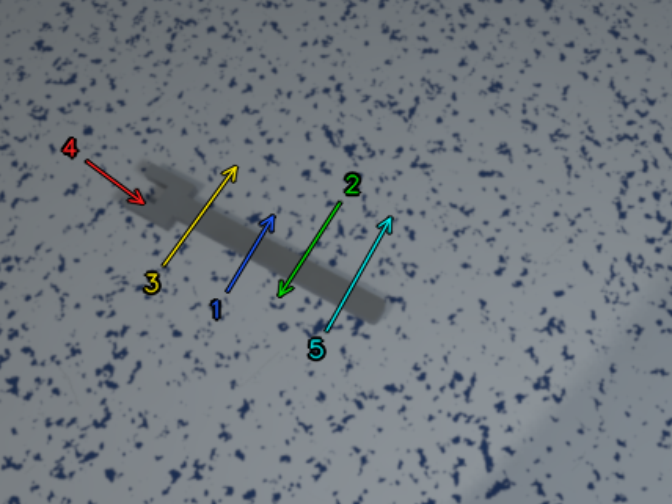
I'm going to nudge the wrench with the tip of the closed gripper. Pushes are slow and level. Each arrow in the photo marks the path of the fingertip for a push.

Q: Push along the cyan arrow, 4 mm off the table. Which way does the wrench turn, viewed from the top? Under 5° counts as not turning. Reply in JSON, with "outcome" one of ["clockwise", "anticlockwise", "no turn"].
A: {"outcome": "anticlockwise"}
